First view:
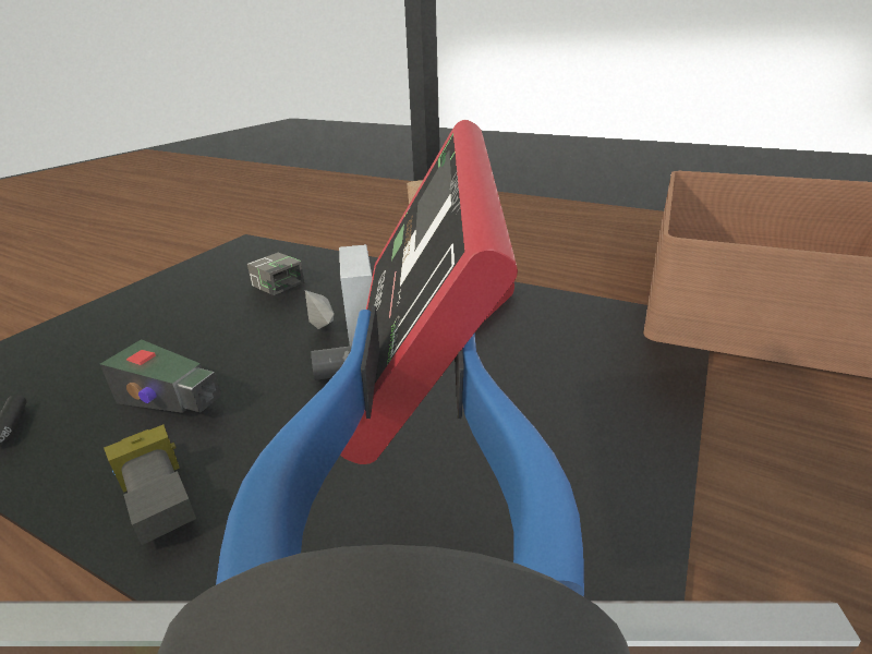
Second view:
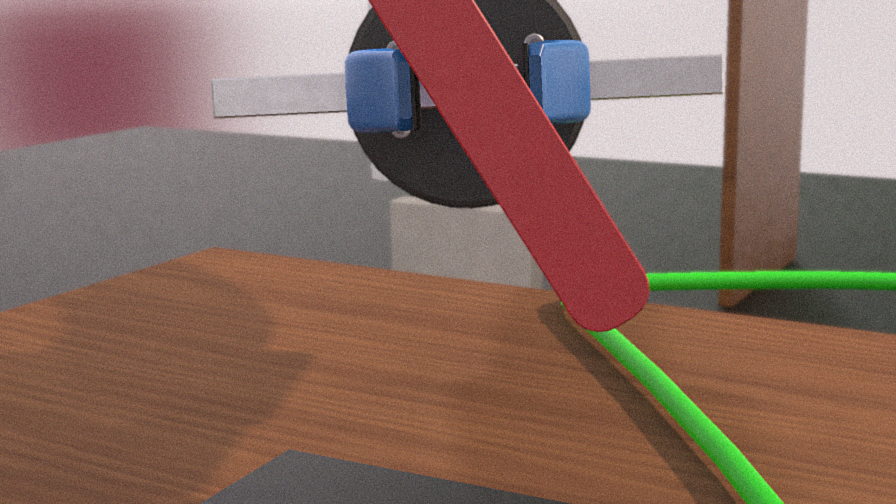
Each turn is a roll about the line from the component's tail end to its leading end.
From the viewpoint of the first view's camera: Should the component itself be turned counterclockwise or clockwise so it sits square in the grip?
Counterclockwise
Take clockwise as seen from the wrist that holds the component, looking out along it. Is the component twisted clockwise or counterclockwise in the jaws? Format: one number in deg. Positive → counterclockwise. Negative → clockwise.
-30
